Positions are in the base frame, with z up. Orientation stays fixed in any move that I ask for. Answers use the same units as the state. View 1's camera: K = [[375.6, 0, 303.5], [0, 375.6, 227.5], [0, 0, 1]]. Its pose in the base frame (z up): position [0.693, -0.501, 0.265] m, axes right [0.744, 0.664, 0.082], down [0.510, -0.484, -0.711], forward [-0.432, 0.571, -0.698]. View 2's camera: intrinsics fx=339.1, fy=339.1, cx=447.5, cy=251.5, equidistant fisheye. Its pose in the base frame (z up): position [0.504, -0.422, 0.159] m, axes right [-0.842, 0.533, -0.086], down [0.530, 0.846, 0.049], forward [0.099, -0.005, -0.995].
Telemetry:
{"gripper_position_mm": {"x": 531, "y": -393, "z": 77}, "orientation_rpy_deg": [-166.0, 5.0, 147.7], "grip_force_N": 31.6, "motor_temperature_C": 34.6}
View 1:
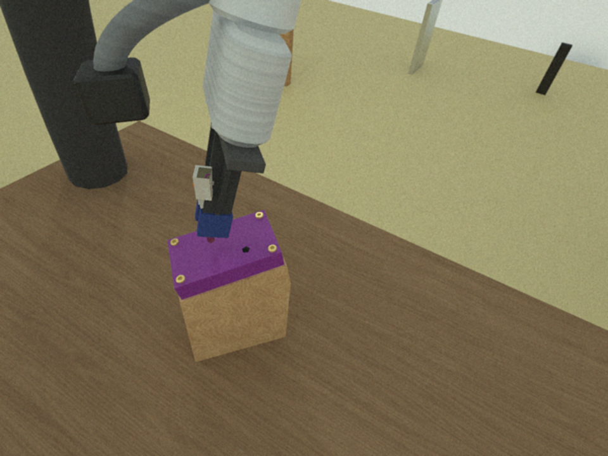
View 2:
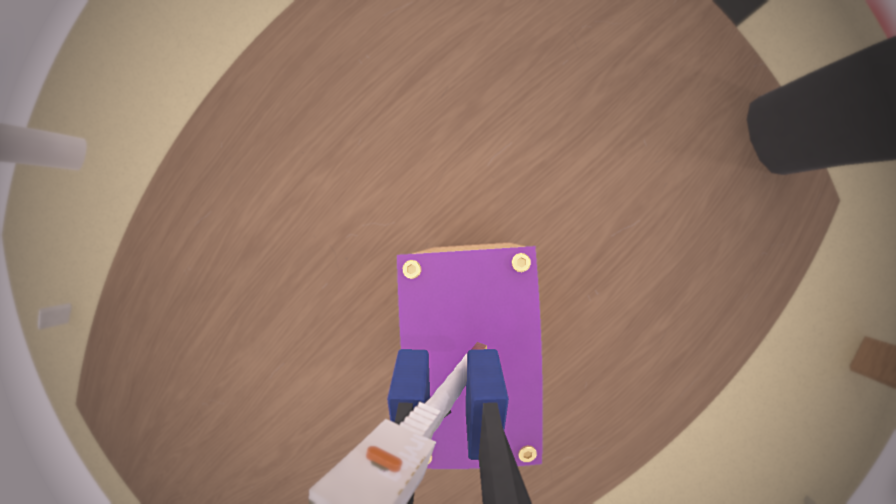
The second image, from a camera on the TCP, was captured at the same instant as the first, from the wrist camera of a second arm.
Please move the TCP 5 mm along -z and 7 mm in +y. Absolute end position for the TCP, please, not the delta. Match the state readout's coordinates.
{"x": 531, "y": -386, "z": 72}
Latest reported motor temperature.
34.6 C
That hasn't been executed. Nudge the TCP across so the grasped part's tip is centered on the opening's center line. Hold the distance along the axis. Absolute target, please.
{"x": 554, "y": -380, "z": 81}
